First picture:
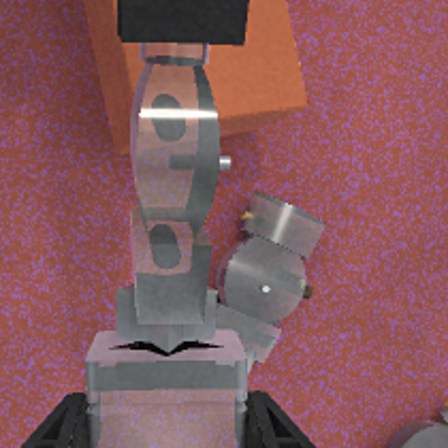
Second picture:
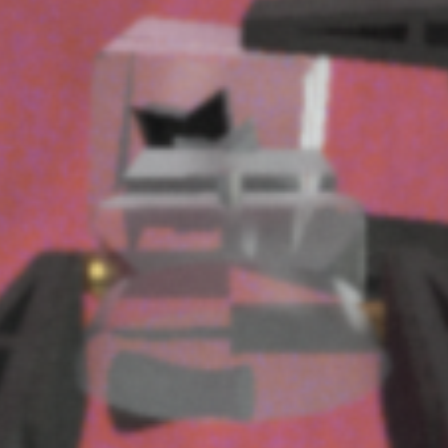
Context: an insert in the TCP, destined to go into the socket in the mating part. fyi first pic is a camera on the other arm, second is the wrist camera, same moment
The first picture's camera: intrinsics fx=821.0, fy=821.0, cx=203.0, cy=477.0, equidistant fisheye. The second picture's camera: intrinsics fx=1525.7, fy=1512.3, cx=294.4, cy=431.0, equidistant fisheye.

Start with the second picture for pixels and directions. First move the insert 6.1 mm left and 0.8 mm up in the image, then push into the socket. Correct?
No. Tilt the insert's back end 12° left, pivoting on its tip. Roll it 4° clockwise, as seen from its back end. Then make that move, and guide it straight in.
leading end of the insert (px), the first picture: (164,333)
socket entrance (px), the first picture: (166,344)
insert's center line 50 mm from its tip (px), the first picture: (173,55)
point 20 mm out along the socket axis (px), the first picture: (165,239)
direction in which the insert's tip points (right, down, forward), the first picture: [-0.04, 0.84, 0.53]
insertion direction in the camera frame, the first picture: [0.00, 0.94, 0.35]
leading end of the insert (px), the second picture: (231,173)
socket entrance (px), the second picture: (192,159)
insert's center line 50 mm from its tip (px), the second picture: (230,311)
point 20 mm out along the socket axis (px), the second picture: (156,206)
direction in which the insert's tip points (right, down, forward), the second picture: [-0.04, -0.45, 0.89]
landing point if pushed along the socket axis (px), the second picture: (236,166)
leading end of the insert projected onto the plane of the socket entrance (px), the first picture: (164,350)
